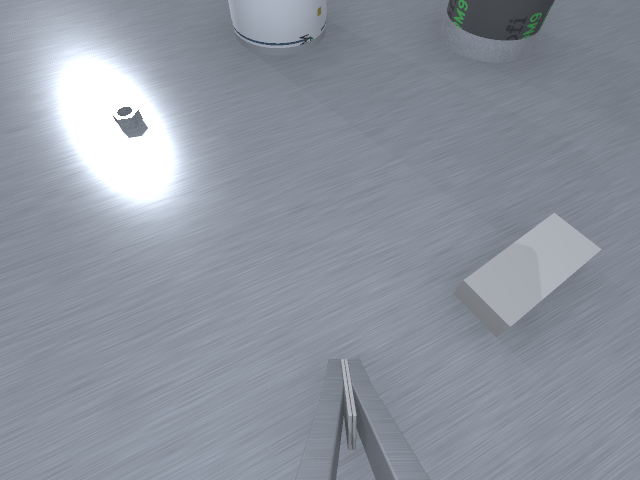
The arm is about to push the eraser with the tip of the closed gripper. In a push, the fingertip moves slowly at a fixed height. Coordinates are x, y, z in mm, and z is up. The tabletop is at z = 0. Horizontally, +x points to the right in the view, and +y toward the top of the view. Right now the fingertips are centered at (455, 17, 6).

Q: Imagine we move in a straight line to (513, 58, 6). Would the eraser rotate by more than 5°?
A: Yes
